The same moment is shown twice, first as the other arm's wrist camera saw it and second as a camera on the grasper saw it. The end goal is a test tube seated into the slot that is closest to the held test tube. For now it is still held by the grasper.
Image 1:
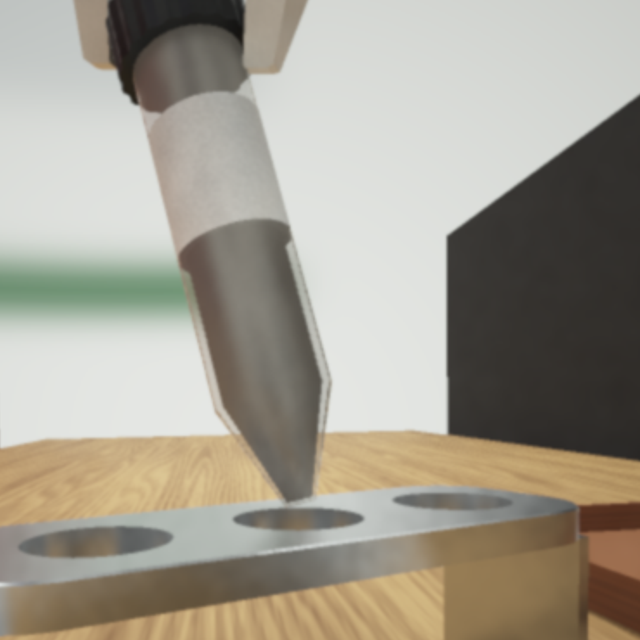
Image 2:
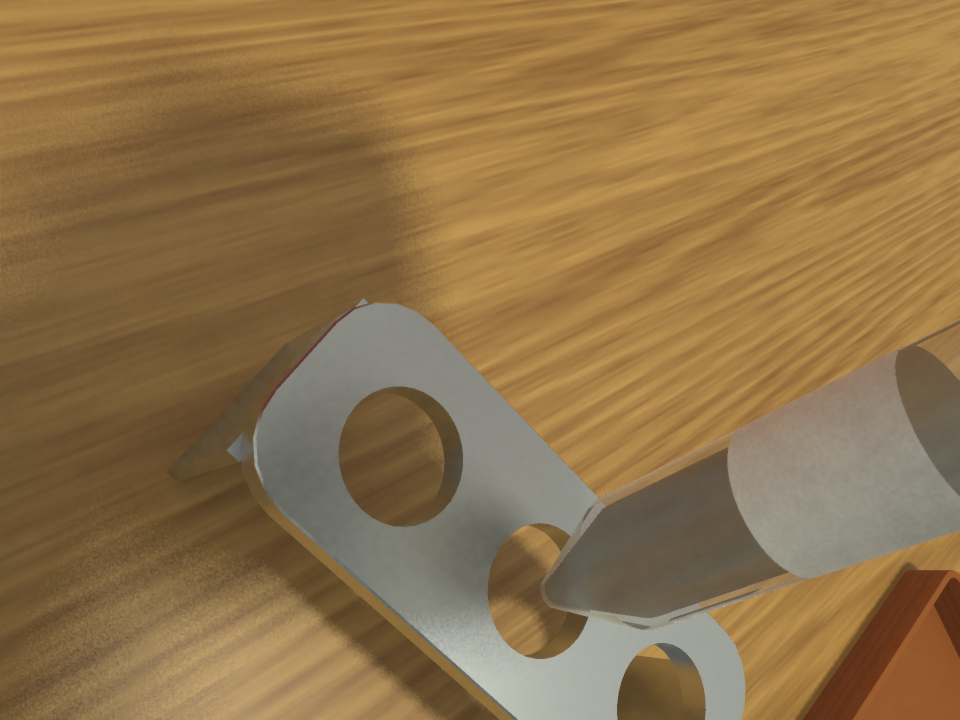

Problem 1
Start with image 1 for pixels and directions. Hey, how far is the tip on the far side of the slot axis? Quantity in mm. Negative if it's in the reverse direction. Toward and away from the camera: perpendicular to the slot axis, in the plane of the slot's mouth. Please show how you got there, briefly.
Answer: Image 1: tip at (300,503), slot at (298,517)
Image 2: tip at (552,592), slot at (542,589)
Let g be the gap along the axis, d the offset away from image 1's camera, and s the offset to the right in image 1
s ≈ 0.6 mm
In image 1 it looks 2.8 mm out along the axis: 0.98 g + 0.17 d = 2.8
In image 2 it looks 2.0 mm out along the axis: 0.61 g + 0.73 d + 0.32 s = 2.0
Solving: g = 2.8 mm, d = 0.1 mm
=> +0.1

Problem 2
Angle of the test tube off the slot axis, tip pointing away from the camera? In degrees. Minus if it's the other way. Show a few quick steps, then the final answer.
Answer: If it were straight, the test tube would be seen about 81° from end-on
It's seen about 91° from end-on
Its rear end leans 91 - 81 = 10° further from the camera, so its tip points nearer to the camera
=> -10

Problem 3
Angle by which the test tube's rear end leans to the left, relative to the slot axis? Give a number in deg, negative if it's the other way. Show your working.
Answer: Tip at (300,503)
50 mm back along its center line: (240,268)
If it were straight, that would be at (296,246)
The difference has a component of 58.4 px to the left
At about 5.0 px/mm, that's 58.4 / 5.0 = 11.7 mm
Its rear end leans asin(11.7 / 50) = 14° that way, so its tip points to the right
=> +14

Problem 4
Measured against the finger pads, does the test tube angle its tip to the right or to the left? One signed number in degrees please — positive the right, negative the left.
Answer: +27
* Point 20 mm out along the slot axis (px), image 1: (296,416)
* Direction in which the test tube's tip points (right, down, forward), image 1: [0.24, 0.96, -0.13]
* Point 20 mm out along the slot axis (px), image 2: (610,592)
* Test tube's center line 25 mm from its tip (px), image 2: (644,554)
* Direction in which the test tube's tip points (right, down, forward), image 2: [-0.59, 0.45, 0.67]
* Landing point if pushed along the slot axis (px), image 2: (543,592)
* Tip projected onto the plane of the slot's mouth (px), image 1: (300,517)
